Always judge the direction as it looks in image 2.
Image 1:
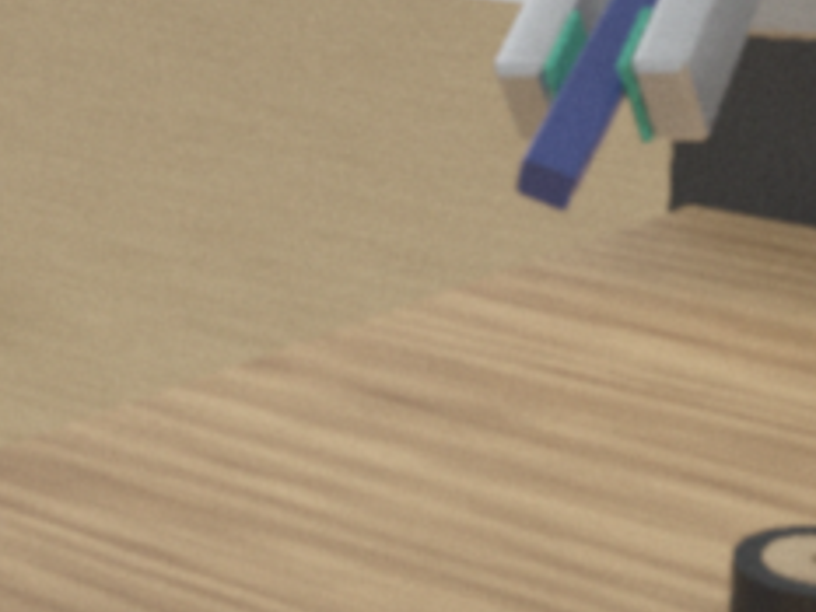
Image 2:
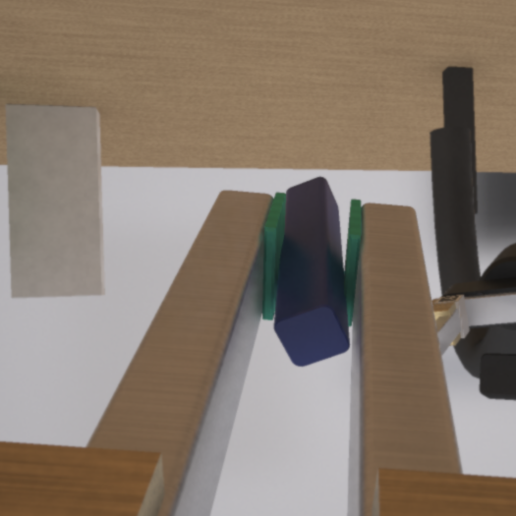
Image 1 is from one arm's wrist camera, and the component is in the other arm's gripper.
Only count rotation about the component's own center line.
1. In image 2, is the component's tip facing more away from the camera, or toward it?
away
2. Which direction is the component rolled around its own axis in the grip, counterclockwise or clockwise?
counterclockwise
